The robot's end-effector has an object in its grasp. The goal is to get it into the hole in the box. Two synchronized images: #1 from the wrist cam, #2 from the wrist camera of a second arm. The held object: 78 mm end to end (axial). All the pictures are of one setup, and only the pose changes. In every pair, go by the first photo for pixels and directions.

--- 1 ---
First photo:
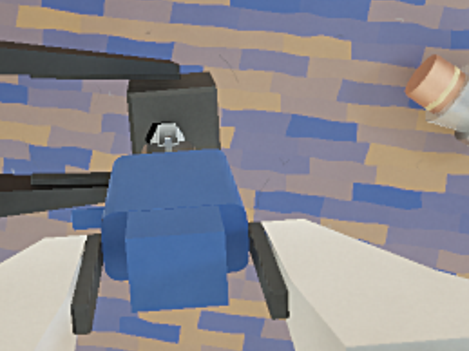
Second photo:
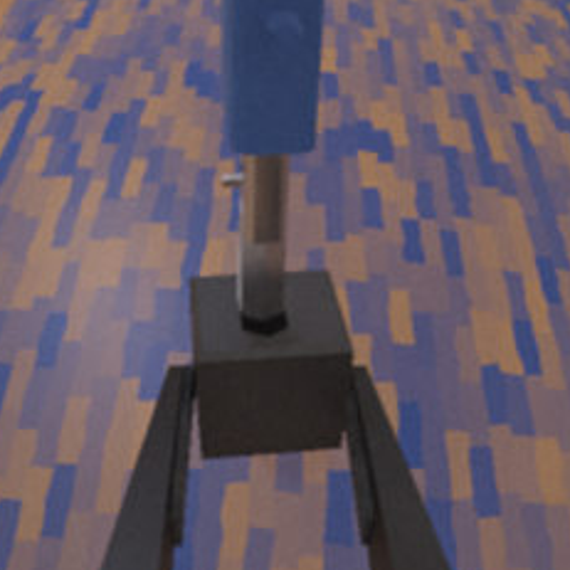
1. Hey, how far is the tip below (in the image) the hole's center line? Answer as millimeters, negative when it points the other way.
-0.6

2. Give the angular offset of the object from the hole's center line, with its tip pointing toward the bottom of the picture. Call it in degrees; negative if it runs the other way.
0.0

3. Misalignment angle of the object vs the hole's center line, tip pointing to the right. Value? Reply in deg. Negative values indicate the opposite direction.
0.0

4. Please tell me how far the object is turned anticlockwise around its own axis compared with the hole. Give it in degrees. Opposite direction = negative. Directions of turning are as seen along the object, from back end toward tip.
-0.6

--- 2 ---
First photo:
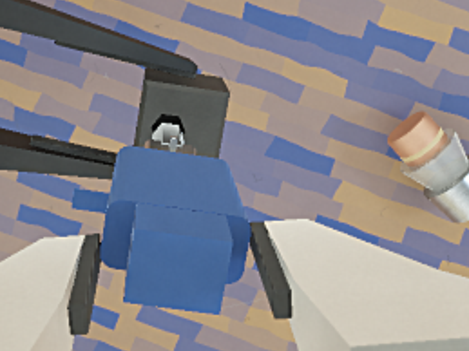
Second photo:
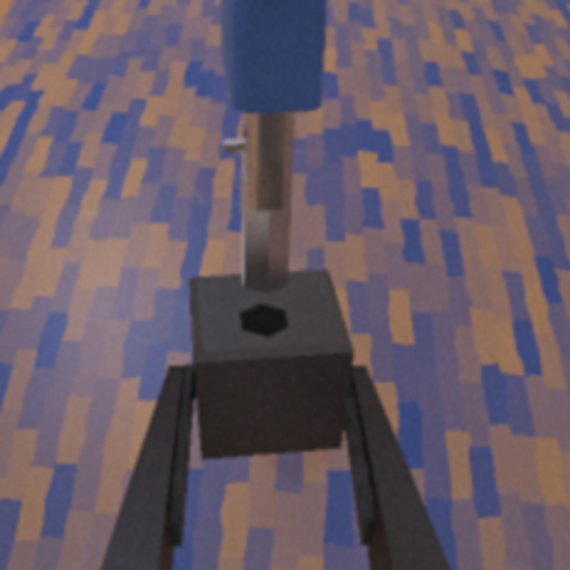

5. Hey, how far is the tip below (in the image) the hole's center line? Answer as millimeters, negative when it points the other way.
-0.2

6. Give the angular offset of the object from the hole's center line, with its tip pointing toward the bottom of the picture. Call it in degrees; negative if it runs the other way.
+0.4

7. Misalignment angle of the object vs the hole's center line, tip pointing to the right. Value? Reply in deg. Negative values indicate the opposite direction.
-0.2

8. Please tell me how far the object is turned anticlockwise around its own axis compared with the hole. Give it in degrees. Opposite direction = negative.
0.0

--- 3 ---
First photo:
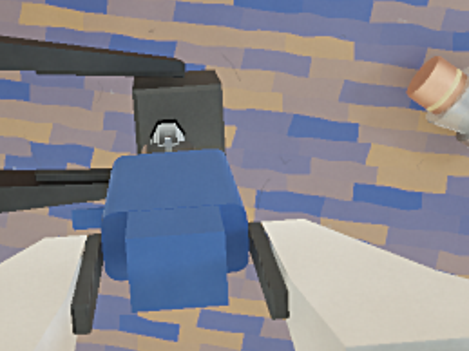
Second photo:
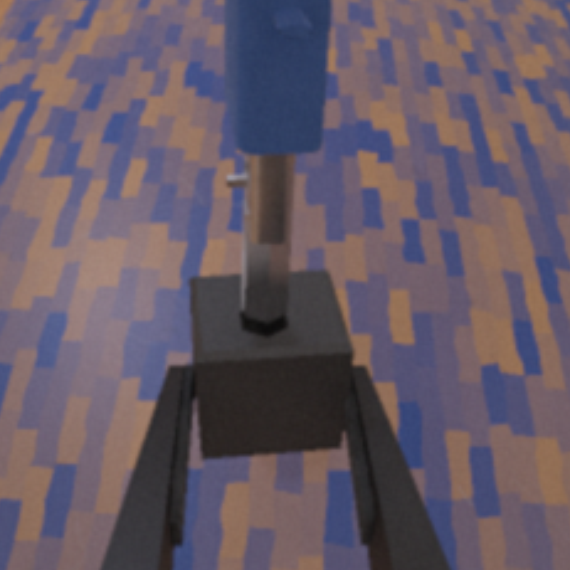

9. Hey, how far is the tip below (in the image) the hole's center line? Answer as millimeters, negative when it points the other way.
0.0

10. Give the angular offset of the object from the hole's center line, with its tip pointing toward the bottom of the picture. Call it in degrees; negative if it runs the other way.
0.0

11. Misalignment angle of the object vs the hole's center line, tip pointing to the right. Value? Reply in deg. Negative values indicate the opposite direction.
0.0

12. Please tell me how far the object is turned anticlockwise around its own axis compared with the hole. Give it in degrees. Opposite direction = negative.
0.0

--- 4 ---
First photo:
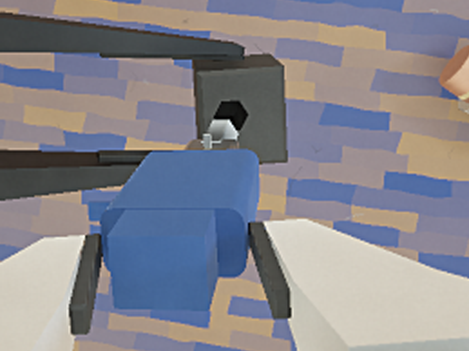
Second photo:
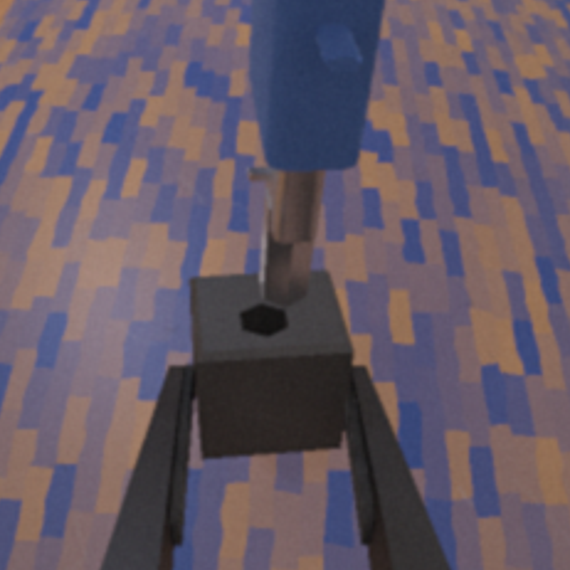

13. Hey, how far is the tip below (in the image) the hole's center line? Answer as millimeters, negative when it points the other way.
+2.5

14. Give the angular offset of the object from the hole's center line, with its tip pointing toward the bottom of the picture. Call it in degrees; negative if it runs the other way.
-0.8

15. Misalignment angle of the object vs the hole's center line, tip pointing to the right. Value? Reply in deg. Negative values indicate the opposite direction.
+11.9

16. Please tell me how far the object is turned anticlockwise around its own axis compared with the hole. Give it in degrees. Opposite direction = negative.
0.0
